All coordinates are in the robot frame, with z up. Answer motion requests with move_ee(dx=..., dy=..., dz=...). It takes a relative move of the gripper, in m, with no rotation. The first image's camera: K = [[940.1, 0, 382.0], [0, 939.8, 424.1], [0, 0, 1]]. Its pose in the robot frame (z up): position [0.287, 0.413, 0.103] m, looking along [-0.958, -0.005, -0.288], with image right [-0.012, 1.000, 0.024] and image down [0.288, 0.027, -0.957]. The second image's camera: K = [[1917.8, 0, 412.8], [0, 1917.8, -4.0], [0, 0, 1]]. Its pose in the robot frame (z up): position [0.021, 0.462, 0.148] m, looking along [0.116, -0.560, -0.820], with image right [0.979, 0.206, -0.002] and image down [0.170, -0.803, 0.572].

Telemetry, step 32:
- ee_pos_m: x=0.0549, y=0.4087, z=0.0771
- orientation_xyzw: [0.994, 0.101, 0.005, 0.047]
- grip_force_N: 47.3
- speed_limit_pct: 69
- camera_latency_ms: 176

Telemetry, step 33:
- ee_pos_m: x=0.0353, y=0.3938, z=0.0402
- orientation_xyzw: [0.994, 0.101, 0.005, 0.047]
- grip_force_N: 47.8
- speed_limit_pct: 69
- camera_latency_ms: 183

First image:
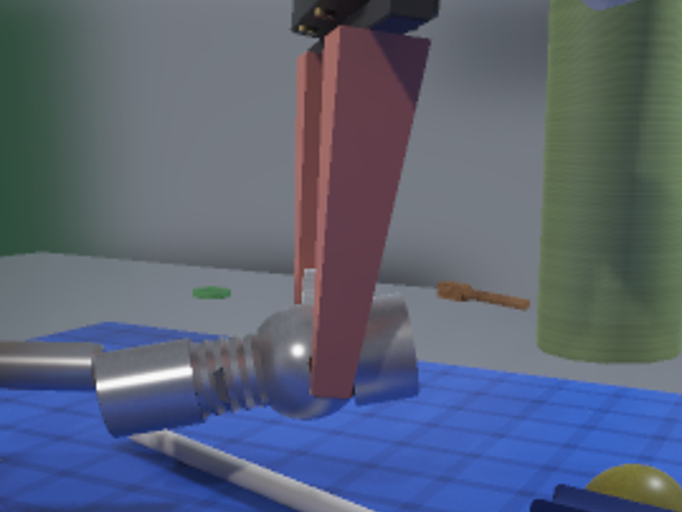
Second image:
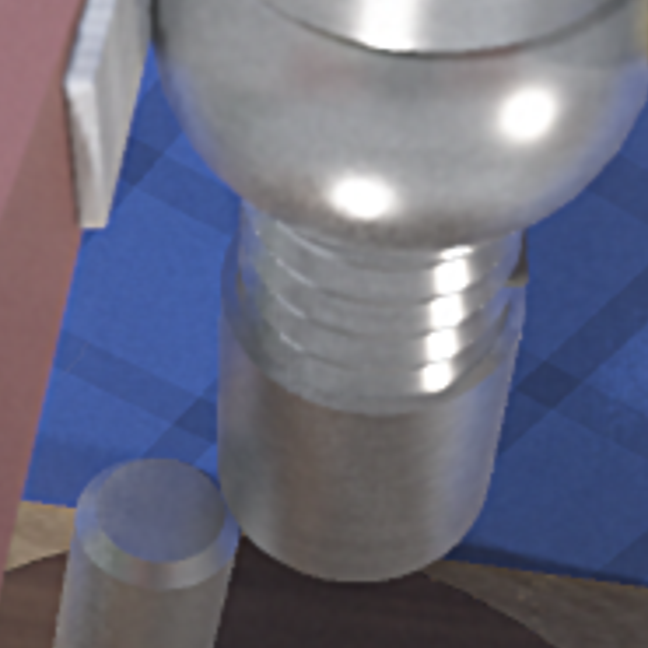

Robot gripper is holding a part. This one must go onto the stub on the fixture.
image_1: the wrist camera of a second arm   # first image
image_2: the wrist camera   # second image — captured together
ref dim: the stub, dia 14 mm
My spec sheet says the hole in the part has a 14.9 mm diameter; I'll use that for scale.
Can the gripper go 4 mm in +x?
move_ee(dx=0.0040, dy=0.0000, dz=0.0000)
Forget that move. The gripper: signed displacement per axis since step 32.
x=-0.0196, y=-0.0149, z=-0.0369
